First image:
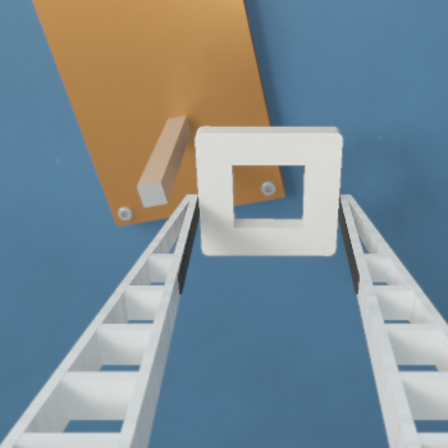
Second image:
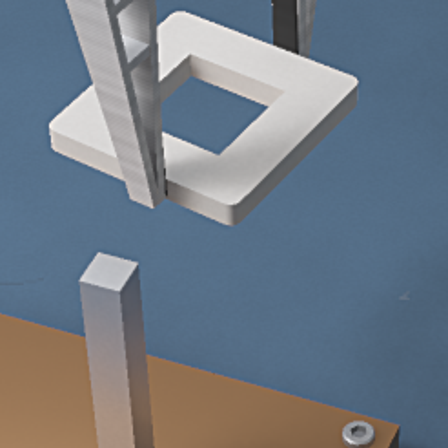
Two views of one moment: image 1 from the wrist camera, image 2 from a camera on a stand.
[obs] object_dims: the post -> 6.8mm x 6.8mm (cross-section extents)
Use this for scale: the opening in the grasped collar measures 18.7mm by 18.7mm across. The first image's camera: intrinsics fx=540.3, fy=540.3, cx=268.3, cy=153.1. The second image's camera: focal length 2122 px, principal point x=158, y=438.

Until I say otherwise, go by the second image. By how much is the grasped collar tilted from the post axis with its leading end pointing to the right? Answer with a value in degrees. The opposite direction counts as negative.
0
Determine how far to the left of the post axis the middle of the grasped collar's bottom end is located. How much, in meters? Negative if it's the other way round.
-0.0168
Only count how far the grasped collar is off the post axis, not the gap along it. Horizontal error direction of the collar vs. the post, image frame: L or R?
R
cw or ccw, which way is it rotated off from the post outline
cw
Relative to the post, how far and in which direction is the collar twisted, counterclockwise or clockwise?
It's twisted 11° clockwise.
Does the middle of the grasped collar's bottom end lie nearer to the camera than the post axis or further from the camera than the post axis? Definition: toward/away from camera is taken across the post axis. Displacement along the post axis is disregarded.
Further
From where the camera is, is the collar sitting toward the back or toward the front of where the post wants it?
back
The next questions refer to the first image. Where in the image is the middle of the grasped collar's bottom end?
x=268, y=189
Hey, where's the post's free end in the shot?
x=152, y=195
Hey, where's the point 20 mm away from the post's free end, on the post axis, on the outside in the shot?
x=136, y=235
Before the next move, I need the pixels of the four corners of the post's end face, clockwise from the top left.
x=136, y=186, x=160, y=182, x=167, y=203, x=144, y=207
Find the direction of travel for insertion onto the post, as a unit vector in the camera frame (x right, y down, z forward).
[0.00, -0.42, 0.91]
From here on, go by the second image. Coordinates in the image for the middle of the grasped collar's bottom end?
x=205, y=125
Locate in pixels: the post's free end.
x=108, y=271
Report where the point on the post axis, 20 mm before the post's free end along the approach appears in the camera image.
x=98, y=170
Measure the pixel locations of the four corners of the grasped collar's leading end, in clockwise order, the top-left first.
x=47, y=149, x=178, y=31, x=361, y=101, x=234, y=229
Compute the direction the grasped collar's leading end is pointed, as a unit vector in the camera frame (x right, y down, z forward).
[0.06, 0.68, 0.73]
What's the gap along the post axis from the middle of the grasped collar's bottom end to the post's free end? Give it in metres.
0.0046 m
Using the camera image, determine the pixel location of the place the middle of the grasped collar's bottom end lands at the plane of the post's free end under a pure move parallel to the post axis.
x=206, y=147
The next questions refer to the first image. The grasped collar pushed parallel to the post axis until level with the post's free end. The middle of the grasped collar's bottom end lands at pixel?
x=268, y=181
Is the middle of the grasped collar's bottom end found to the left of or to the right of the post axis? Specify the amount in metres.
Right, 0.0306 m
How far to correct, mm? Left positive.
30.6 mm
